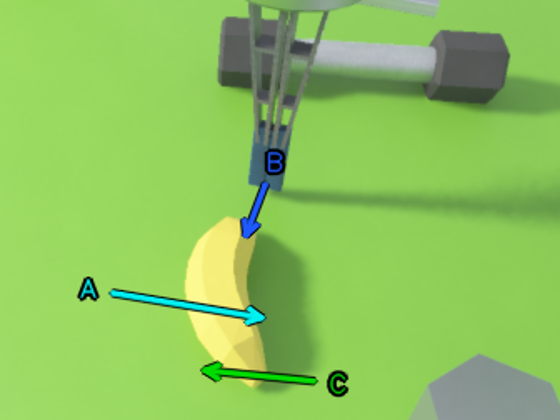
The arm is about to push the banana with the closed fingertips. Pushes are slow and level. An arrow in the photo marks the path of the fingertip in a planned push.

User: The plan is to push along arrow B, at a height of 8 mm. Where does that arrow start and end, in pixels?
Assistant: From (265, 184) to (246, 235)

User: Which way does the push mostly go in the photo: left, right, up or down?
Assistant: down

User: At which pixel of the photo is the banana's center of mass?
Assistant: (224, 287)

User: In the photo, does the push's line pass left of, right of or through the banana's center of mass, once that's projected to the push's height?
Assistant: Through it

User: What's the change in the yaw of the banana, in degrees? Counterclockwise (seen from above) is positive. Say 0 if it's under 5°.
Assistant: 0
